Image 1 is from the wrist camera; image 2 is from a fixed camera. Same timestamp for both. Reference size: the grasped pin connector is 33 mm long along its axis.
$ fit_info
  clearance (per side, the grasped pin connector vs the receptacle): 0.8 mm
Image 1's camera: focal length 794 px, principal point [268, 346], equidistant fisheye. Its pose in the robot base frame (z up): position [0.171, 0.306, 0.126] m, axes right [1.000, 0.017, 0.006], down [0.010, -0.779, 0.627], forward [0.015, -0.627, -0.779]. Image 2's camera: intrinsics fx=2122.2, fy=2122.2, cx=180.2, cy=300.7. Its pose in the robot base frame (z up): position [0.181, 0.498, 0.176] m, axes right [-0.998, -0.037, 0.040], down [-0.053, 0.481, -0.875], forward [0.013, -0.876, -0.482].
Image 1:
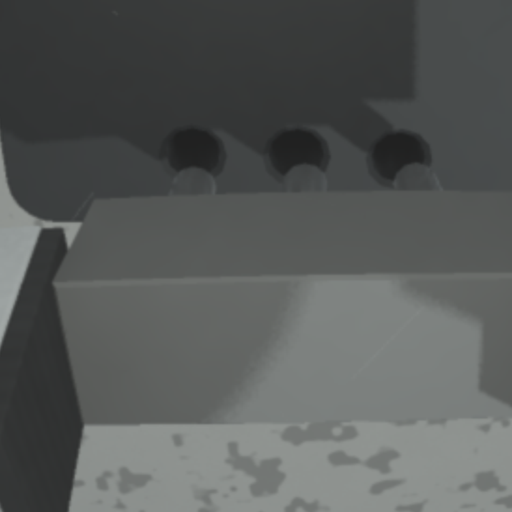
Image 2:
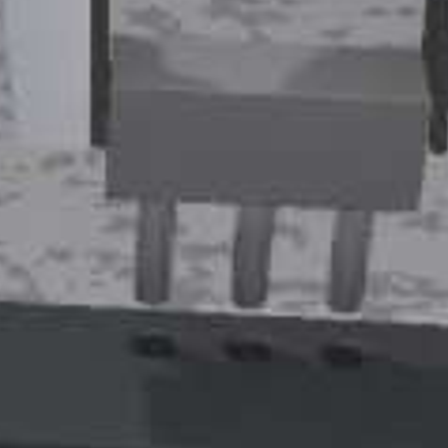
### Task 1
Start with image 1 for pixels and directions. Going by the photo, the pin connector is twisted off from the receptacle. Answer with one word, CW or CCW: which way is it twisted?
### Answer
CCW
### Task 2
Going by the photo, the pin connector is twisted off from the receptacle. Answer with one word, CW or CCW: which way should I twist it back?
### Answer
CW
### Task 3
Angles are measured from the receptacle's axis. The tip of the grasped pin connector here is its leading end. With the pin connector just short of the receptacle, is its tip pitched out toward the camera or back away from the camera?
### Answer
Back away from the camera
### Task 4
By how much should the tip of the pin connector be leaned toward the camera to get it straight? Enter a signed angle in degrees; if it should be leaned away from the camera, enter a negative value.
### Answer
5.0°
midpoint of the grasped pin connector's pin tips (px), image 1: [305, 184]
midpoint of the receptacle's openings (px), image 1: [296, 156]
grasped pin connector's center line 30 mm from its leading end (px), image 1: [314, 336]
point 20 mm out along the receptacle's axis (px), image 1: [304, 246]
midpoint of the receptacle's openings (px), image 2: [250, 348]
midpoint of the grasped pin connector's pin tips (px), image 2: [247, 299]
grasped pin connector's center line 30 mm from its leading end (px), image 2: [268, 85]
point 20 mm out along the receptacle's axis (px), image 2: [259, 205]
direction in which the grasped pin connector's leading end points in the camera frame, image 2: [-0.06, 0.83, 0.55]
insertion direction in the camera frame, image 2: [-0.04, 0.88, 0.48]
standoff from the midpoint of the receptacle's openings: 7.0 mm
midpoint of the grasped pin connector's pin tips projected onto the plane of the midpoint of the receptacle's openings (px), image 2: [244, 347]
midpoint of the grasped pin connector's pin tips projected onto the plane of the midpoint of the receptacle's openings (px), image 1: [302, 156]
